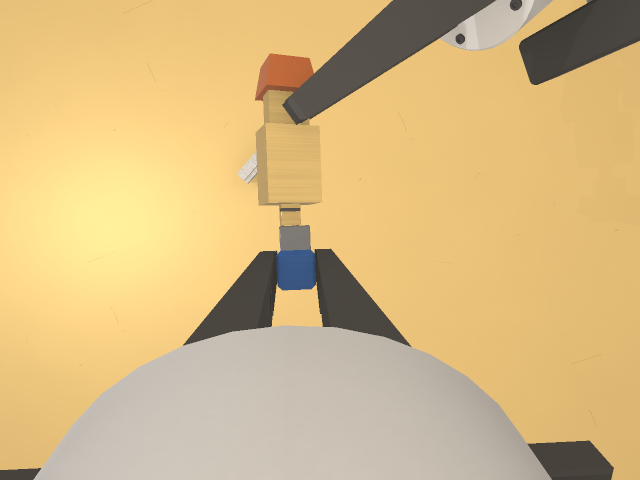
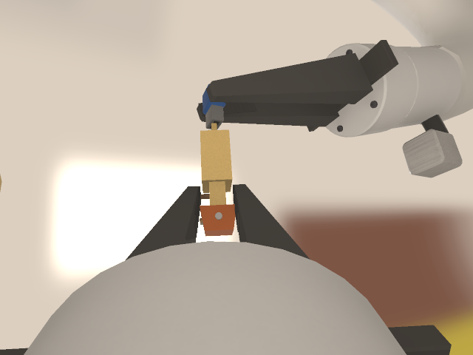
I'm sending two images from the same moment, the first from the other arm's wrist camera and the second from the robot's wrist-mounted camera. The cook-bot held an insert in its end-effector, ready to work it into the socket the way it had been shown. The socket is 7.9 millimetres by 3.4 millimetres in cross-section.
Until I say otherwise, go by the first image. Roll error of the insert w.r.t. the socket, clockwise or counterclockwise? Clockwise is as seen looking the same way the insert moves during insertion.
counterclockwise

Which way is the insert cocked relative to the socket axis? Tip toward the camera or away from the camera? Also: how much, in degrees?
0 degrees
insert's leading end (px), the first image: (290, 225)
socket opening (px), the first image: (294, 225)
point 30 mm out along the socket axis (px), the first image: (291, 146)
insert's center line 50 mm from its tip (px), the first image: (285, 92)
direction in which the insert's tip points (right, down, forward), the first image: [0.04, 1.00, 0.02]
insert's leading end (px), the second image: (214, 126)
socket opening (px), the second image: (214, 124)
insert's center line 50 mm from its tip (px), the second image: (218, 211)
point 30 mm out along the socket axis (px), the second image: (217, 174)
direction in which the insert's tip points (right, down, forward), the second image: [-0.06, -0.93, 0.35]
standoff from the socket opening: 0.2 mm
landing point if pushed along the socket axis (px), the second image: (214, 126)
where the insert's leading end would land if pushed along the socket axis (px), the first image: (290, 225)
